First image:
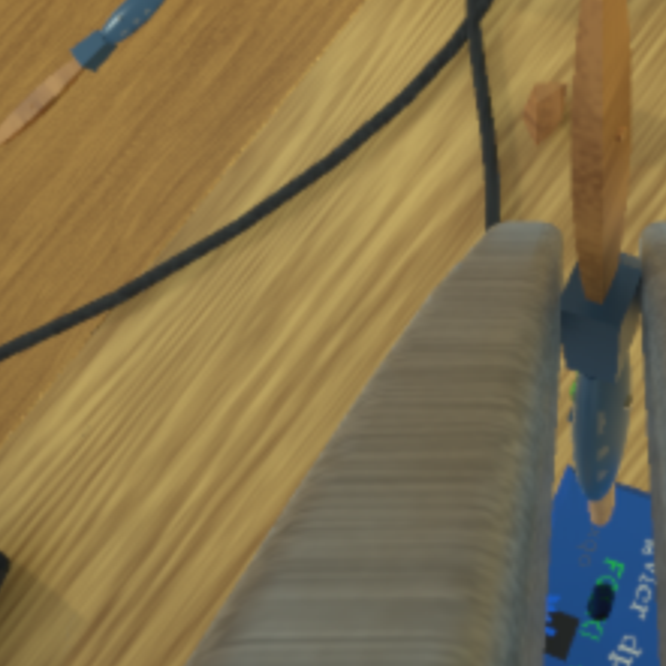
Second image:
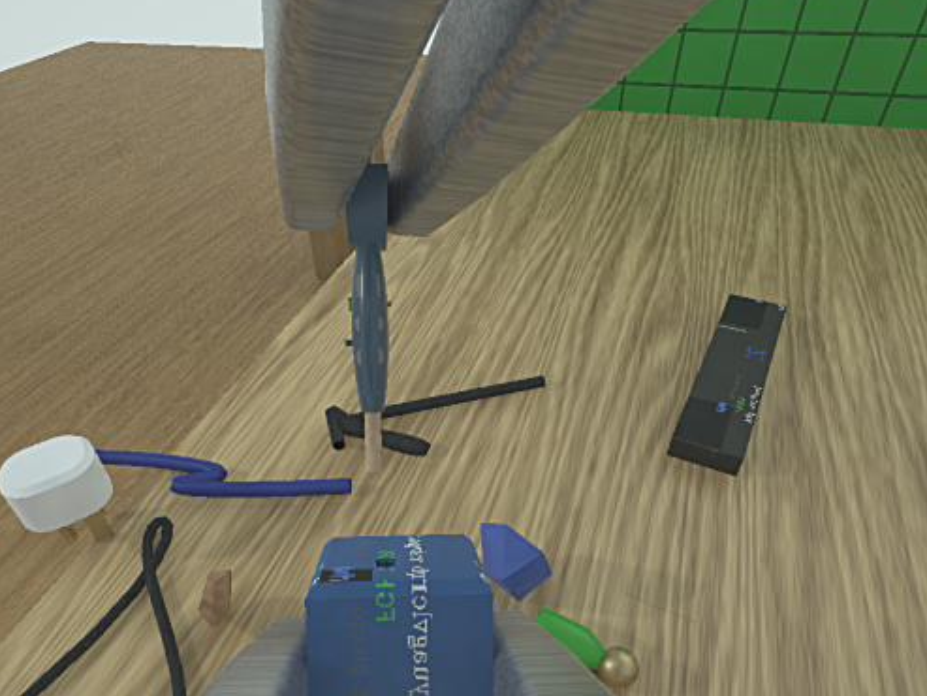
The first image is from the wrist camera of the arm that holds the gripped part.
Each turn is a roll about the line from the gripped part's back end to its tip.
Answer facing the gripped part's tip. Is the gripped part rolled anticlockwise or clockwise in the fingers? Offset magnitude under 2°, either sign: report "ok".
Anticlockwise
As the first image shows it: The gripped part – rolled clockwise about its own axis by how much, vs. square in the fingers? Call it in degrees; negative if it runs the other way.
+20
